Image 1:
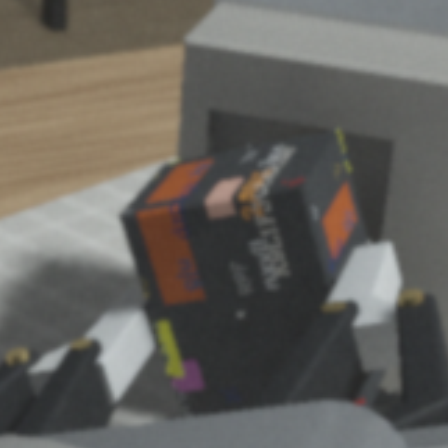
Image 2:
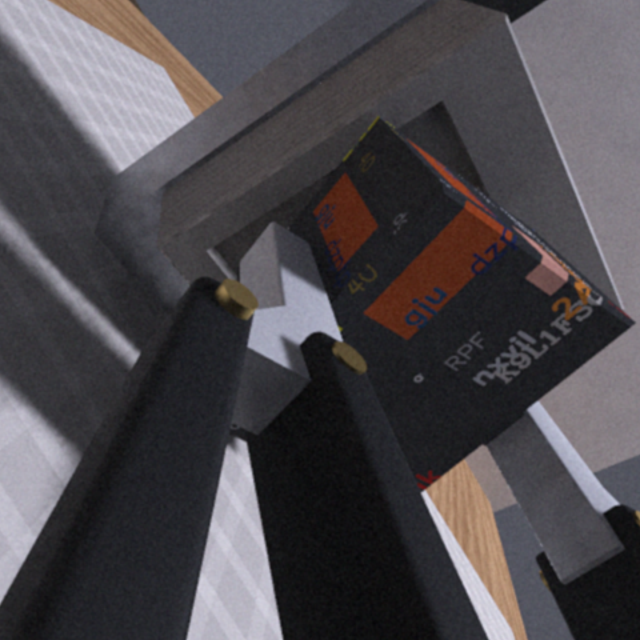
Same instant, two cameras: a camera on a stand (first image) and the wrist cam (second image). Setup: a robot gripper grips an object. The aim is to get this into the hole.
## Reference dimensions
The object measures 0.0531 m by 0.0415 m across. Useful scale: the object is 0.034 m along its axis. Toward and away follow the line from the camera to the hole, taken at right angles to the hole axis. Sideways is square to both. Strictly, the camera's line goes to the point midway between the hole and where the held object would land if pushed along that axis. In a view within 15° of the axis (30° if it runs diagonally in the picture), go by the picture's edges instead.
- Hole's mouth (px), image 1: (288, 234)
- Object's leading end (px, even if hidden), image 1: (281, 254)
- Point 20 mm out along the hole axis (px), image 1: (267, 269)
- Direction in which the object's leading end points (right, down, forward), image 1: [0.29, -0.44, 0.85]
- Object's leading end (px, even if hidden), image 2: (364, 276)
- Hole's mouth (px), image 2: (365, 256)
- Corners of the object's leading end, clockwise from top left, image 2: (377, 121), (526, 230), (355, 394), (217, 319)
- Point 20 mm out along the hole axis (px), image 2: (390, 306)
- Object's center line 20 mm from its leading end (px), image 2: (391, 332)
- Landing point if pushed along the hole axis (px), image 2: (357, 261)
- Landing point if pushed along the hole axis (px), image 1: (288, 242)
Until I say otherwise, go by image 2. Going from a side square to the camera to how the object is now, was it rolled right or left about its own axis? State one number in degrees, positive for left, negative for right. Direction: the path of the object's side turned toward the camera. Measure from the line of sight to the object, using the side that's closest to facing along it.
+27
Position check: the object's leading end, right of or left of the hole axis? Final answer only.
Left
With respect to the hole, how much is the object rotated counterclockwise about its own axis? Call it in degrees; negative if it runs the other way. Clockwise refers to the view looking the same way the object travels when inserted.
+21
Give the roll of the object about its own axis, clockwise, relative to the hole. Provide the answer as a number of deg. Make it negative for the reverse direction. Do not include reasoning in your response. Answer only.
-21
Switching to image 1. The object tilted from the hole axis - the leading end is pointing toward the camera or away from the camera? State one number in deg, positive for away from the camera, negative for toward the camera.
0
